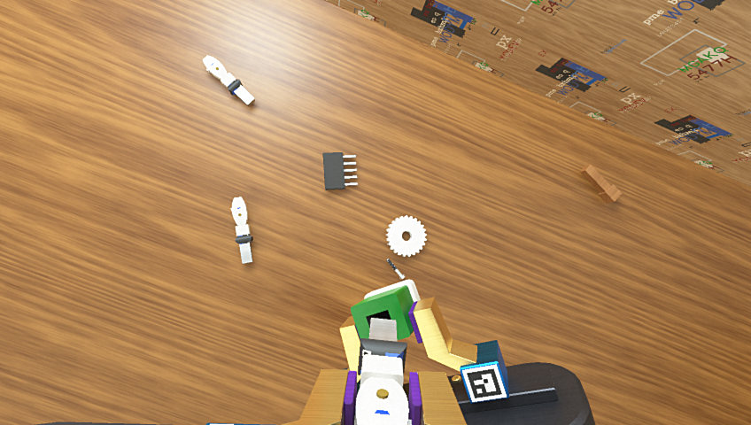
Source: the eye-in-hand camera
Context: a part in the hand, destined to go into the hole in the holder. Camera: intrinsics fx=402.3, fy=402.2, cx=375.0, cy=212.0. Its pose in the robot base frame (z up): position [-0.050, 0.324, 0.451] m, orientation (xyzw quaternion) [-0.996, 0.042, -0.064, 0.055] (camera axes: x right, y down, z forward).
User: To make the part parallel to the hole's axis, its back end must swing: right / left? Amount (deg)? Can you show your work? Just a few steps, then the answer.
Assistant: Tip at (382, 326)
50 mm back along its center line: (381, 403)
If it were straight, that would be at (331, 371)
The difference has a component of 46.1 px right
At about 3.16 px/mm, that's 46.1 / 3.16 = 14.6 mm
Its back end leans asin(14.6 / 50) = 17° that way, so its tip points left
=> left, 17°
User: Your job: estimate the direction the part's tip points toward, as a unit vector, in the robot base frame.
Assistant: [0.17, 0.28, -0.95]
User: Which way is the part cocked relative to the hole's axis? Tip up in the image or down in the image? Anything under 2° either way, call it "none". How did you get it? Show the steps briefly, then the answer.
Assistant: Tip at (382, 326)
50 mm back along its center line: (381, 403)
If it were straight, that would be at (331, 371)
The difference has a component of 29.6 px down in the image
At about 3.35 px/mm, that's 29.6 / 3.35 = 8.8 mm
Its back end leans asin(8.8 / 50) = 10° that way, so its tip points up in the image
=> up
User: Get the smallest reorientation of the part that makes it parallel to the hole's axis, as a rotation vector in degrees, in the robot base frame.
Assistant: [-11, -16, -7]
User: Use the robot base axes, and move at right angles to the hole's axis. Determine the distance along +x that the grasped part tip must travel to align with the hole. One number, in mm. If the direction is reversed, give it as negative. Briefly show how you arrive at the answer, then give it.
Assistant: Move right ≈ -5.8 mm, along [0.89, -0.12, 0.43]
Move down in the image ≈ 2.1 mm, along [-0.08, -0.99, -0.12]
x: -5.8 × 0.89 + 2.1 × -0.08 = -5.3 mm
=> -5.3
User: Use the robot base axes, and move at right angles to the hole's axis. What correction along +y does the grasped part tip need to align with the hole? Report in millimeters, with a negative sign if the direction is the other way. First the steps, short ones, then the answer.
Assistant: Move right ≈ -5.8 mm, along [0.89, -0.12, 0.43]
Move down in the image ≈ 2.1 mm, along [-0.08, -0.99, -0.12]
y: -5.8 × -0.12 + 2.1 × -0.99 = -1.4 mm
=> -1.4
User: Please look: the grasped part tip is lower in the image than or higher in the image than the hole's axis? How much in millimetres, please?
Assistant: higher, 2.1 mm
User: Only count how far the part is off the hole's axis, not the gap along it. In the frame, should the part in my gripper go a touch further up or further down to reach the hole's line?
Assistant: down
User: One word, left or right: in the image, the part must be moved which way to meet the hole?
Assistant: left
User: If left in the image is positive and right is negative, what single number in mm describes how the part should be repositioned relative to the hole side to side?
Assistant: +5.8 mm
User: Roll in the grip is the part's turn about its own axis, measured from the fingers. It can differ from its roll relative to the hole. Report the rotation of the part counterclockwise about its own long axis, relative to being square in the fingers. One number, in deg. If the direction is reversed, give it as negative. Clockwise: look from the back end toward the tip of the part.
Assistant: -5
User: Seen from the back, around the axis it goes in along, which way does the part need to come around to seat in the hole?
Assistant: Counterclockwise
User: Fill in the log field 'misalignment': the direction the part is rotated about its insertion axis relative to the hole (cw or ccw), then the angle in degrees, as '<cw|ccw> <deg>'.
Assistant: cw 28
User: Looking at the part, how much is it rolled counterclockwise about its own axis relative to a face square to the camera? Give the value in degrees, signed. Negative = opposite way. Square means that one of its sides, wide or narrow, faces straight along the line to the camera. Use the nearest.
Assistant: -4
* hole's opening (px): (379, 321)
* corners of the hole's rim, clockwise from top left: (365, 316), (387, 309), (393, 326), (371, 333)
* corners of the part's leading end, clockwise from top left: (371, 317), (395, 320), (393, 334), (370, 332)
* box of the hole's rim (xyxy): [365, 309, 393, 333]
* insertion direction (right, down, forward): [0.32, 0.00, 0.95]
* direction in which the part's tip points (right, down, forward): [0.03, -0.18, 0.98]
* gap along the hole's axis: 13.7 mm
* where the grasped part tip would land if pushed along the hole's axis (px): (391, 318)
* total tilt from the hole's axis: 20°
